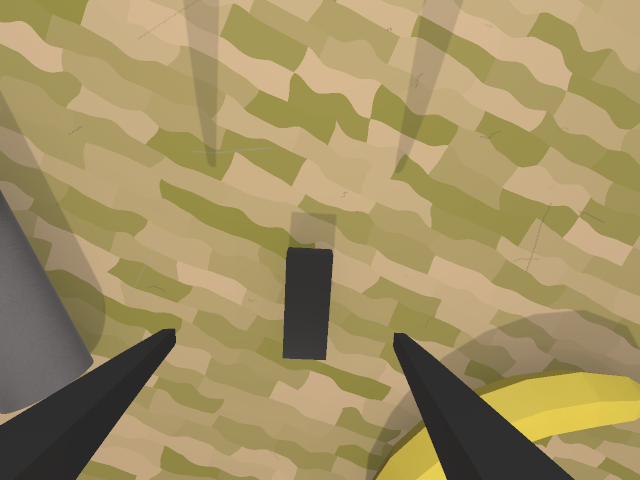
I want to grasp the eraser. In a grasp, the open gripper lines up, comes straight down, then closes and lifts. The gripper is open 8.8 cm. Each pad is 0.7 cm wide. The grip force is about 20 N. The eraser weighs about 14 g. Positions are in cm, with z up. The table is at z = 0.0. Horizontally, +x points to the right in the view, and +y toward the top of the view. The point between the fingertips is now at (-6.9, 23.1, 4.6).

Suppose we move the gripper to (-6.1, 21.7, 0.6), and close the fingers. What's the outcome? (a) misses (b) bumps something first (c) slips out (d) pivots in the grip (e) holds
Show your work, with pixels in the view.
Open fingertips: (226, 320) and (387, 324)
Their height above the table: 0.6 cm
Way in: clear.
The fingers overlap it by 0.7 cm from their tips.
Width at the pads: 2.2 cm
Once gripped, the pads press on it head-on.
Weight: about 14 g
Center of mass: (307, 303), 1.1 cm horizontally from the middle of where it's gripped
The pads can hold that.
Answer: e

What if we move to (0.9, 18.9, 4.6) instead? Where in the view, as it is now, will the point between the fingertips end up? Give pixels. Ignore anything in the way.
(466, 423)

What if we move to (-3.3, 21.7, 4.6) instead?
(371, 368)

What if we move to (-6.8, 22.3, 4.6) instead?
(288, 355)
